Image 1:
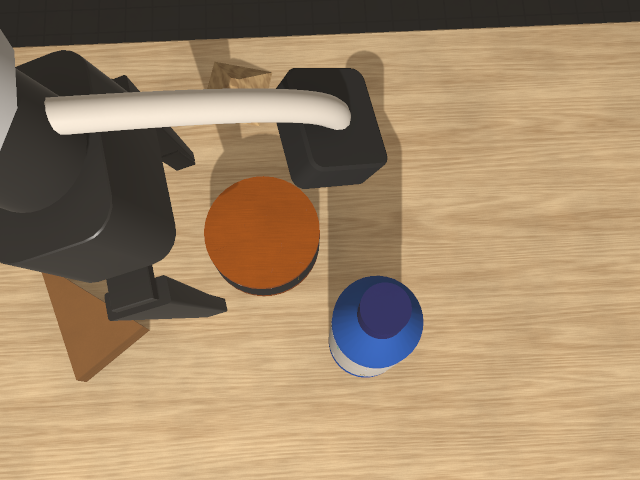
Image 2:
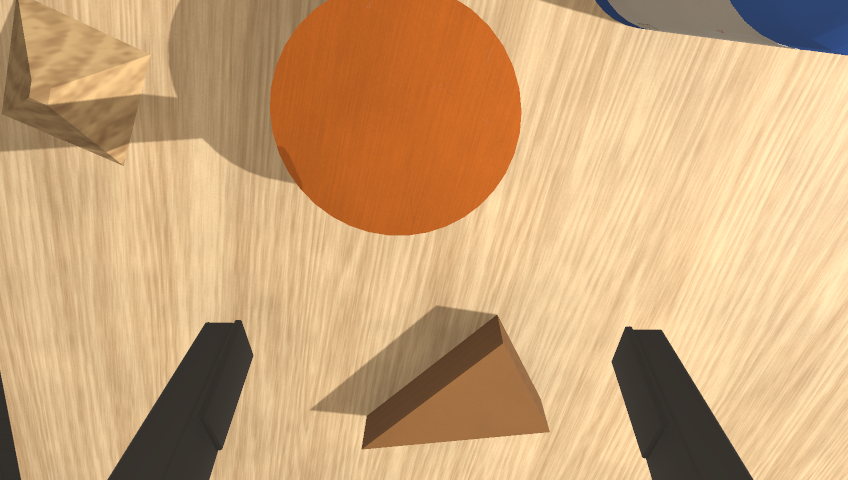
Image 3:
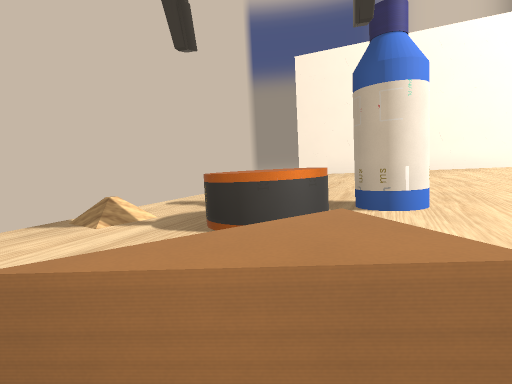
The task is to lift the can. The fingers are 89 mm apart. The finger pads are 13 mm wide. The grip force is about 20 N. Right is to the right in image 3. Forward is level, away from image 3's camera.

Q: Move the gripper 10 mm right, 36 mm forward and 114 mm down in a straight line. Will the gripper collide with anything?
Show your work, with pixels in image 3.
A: Path of the gripper's tip: (268, 38) to (288, 229)
Height above the table: 107 mm to -7 mm
After 76 mm, a finger hits the can at (212, 174).
Answer: Yes
